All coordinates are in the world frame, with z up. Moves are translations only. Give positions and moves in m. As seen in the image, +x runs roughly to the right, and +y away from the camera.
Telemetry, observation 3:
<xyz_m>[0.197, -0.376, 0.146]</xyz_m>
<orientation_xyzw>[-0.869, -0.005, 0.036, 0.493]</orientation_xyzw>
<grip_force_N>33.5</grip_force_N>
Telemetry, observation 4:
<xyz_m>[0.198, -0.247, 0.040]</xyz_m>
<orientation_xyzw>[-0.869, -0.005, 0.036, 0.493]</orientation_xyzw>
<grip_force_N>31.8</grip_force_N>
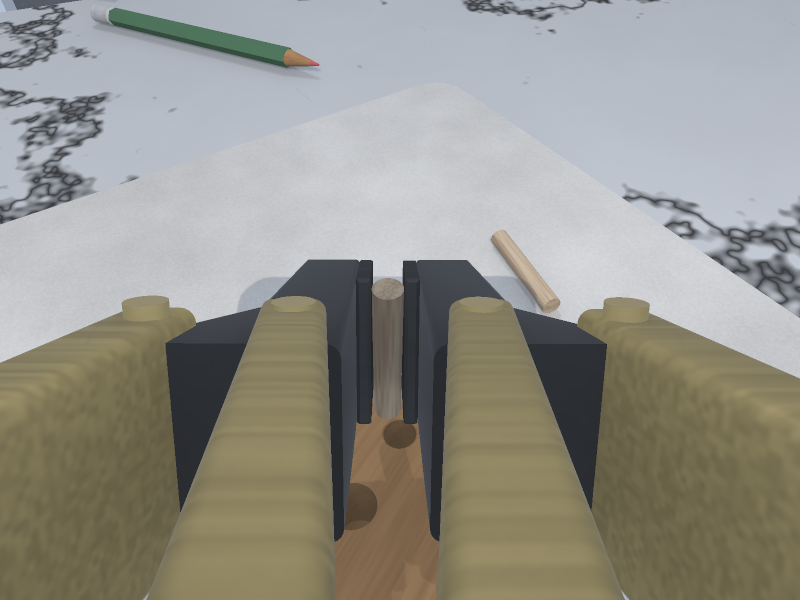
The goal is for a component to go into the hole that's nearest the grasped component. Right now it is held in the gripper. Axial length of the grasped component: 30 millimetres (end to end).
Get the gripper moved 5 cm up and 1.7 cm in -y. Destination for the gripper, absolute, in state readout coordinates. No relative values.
[0.198, -0.264, 0.090]
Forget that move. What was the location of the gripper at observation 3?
[0.197, -0.376, 0.146]
